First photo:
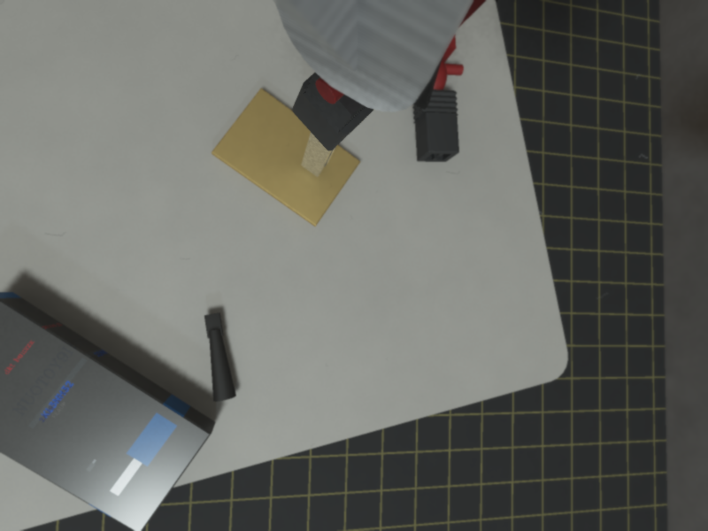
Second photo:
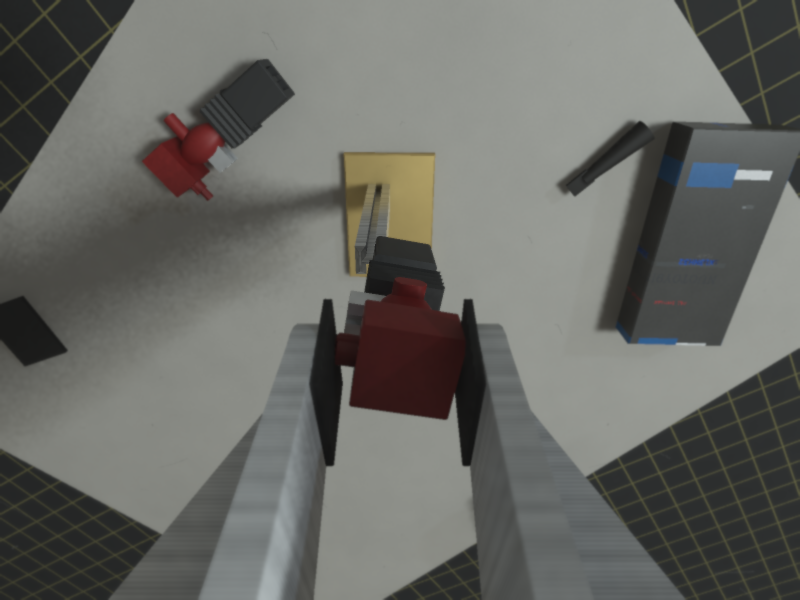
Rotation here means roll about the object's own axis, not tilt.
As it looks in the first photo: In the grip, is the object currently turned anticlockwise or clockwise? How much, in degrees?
Clockwise, 10°
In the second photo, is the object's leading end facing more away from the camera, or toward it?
Away
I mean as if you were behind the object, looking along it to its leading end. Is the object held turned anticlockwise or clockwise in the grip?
Clockwise
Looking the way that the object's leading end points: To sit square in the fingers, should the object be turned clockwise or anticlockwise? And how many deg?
Anticlockwise, 10°
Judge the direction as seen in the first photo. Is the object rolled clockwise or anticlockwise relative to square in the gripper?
Clockwise
